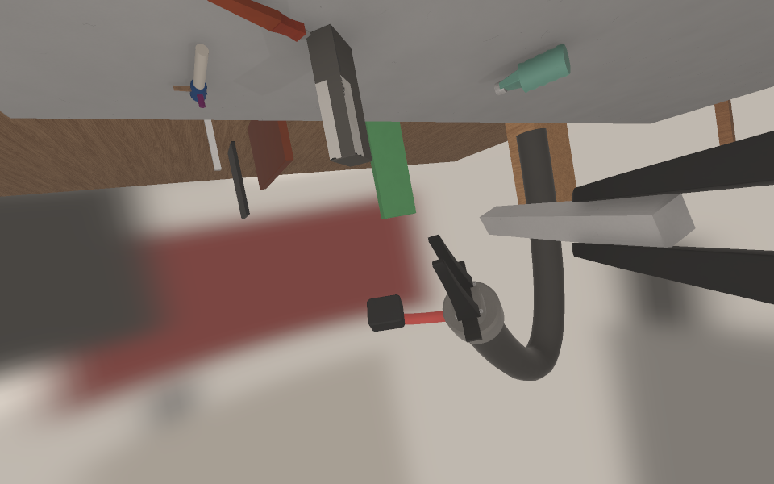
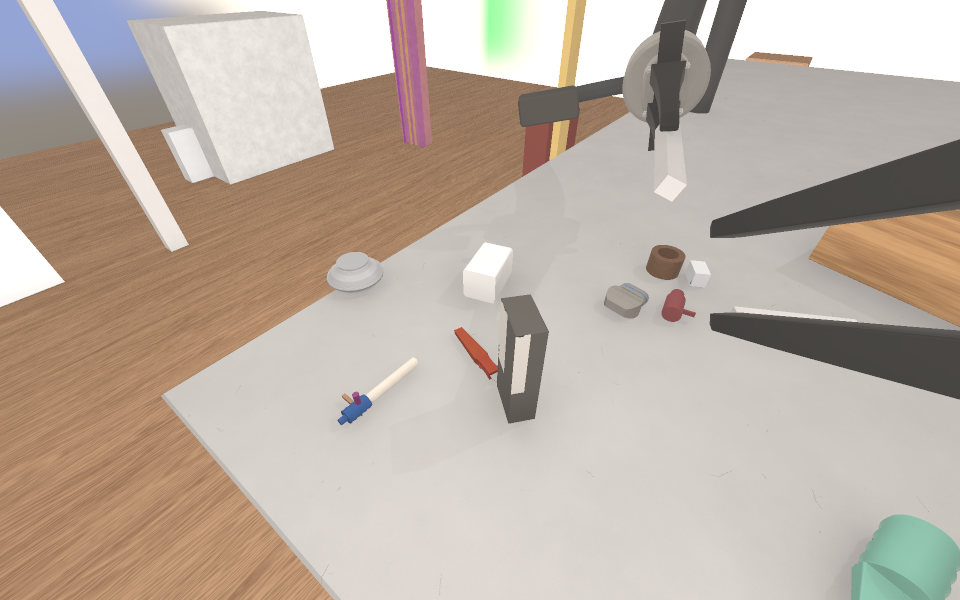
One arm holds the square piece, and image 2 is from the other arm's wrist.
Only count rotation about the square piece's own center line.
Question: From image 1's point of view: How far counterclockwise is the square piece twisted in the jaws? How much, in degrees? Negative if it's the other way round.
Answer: 31
